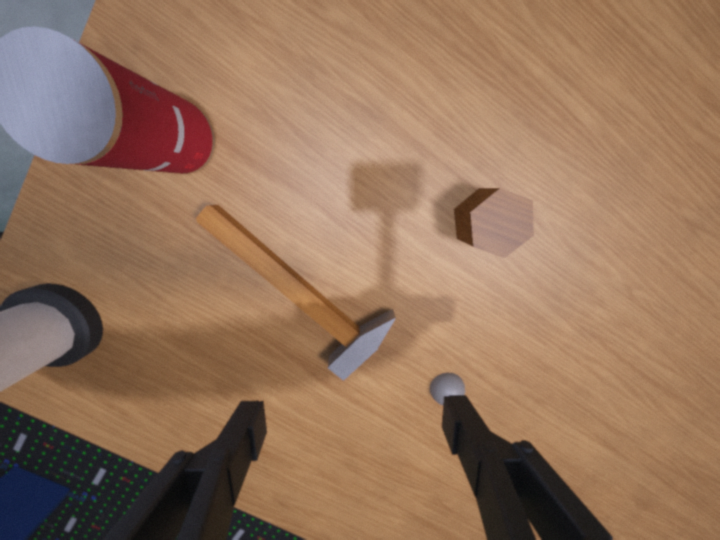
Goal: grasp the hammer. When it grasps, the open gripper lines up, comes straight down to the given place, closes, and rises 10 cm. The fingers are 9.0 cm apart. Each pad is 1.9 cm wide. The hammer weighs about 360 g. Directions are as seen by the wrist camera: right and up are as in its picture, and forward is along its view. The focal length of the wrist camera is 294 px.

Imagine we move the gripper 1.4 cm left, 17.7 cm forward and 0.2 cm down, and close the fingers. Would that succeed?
Yes.

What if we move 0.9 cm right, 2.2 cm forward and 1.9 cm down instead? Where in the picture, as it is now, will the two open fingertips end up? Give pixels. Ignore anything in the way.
[292, 430] and [446, 425]

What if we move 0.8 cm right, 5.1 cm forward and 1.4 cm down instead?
[301, 399] and [433, 395]
